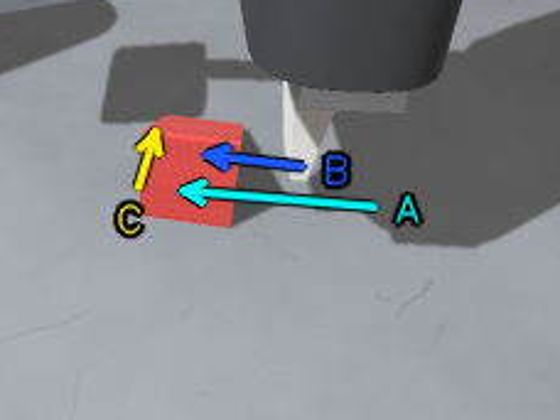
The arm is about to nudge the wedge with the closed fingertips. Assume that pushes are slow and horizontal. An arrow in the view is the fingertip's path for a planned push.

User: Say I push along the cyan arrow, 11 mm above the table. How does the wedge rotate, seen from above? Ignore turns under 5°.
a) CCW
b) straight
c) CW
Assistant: c
